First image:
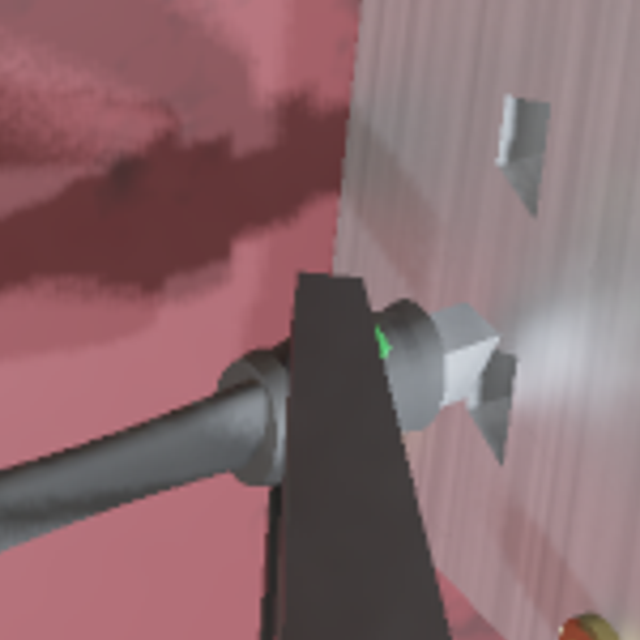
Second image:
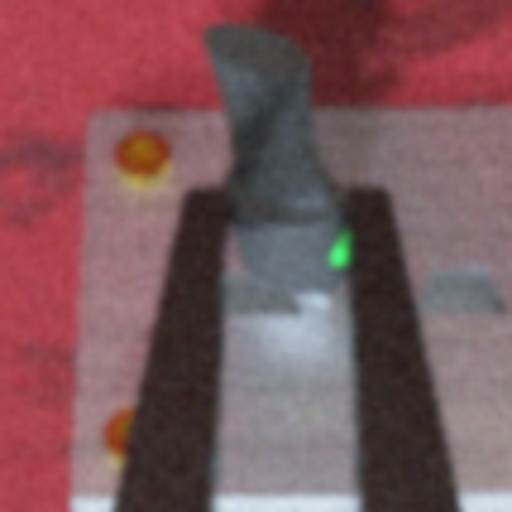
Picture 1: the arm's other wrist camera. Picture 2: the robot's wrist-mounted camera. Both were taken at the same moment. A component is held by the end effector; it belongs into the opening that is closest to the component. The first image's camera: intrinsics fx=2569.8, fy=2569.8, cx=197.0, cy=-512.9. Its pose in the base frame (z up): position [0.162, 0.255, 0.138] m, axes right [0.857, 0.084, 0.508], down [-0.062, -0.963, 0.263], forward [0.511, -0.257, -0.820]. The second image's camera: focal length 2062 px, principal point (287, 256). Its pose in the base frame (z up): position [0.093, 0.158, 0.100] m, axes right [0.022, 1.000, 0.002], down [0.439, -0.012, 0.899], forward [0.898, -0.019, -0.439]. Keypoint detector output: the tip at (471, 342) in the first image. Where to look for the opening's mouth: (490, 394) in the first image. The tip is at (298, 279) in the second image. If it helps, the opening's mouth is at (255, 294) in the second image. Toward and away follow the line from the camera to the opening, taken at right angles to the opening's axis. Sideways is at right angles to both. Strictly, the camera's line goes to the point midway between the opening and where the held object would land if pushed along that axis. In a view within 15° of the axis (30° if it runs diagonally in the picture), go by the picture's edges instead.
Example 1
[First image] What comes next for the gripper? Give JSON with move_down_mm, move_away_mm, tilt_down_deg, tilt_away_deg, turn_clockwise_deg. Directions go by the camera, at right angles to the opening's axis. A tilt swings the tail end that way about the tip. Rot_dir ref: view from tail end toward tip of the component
{"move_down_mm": 3.5, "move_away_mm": 2.1, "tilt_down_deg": -3, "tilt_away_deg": -2, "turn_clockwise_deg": -24}

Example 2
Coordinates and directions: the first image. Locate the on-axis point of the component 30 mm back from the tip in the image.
(83, 481)

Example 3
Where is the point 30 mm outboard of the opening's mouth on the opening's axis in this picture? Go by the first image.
(107, 510)

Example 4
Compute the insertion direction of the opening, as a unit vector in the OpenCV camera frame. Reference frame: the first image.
[0.86, -0.06, 0.51]

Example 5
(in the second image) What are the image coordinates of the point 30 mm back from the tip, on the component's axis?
(268, 115)

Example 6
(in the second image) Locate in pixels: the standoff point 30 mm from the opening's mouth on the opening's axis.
(241, 132)

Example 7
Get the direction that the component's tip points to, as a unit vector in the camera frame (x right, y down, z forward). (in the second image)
[0.09, 0.43, 0.90]

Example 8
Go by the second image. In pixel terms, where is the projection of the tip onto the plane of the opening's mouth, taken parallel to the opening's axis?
(299, 286)

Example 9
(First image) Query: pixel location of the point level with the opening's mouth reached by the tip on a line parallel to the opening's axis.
(490, 337)

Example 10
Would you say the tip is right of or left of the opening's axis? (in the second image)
Right

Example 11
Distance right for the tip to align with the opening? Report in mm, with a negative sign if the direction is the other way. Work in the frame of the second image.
-4

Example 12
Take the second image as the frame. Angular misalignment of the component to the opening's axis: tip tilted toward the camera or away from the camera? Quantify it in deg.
0 degrees
